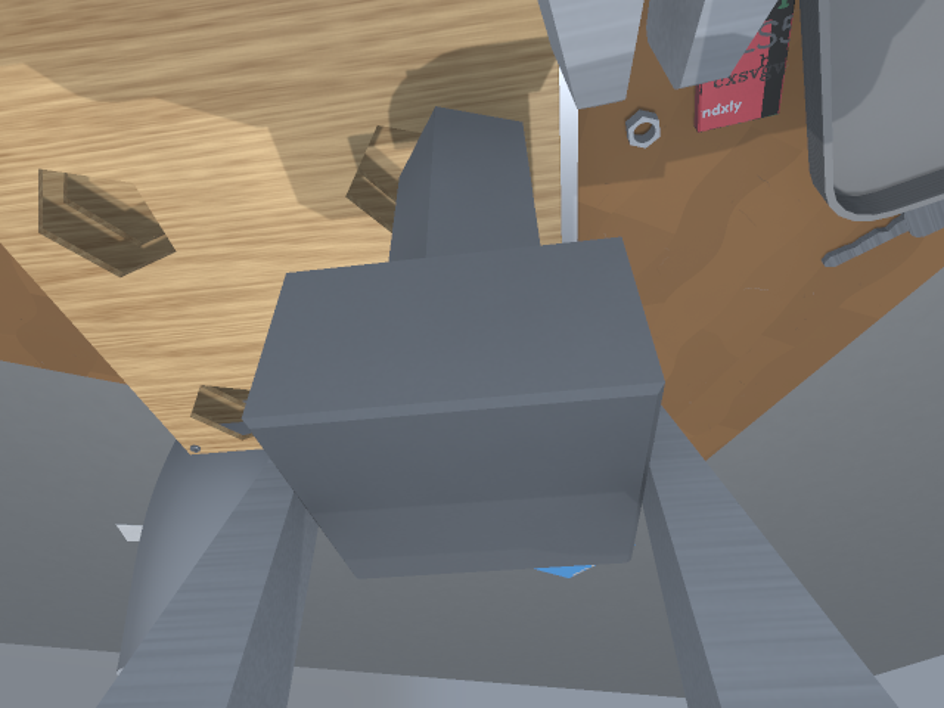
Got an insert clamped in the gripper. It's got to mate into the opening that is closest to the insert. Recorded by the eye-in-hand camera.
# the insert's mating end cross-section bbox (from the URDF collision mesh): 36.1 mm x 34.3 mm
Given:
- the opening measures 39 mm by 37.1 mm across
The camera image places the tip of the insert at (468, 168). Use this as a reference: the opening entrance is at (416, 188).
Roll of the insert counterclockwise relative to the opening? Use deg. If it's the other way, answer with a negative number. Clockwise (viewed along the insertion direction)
0.0

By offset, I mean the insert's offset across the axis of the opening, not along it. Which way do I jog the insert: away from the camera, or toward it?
away

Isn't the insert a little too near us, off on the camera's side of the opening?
Yes

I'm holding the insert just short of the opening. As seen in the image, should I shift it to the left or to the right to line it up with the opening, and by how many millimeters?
To the left, 14.0 mm

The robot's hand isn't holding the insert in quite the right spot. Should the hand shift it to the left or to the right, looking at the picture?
It should shift it to the left.
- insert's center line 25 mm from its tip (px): (469, 223)
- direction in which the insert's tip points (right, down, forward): [-0.01, -0.75, 0.67]
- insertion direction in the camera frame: [-0.01, -0.74, 0.67]
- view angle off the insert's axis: 30.6 degrees
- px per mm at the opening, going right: 3.6
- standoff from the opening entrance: 1.8 mm
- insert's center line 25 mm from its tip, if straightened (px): (469, 223)
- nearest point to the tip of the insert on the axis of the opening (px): (415, 192)
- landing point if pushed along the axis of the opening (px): (468, 164)
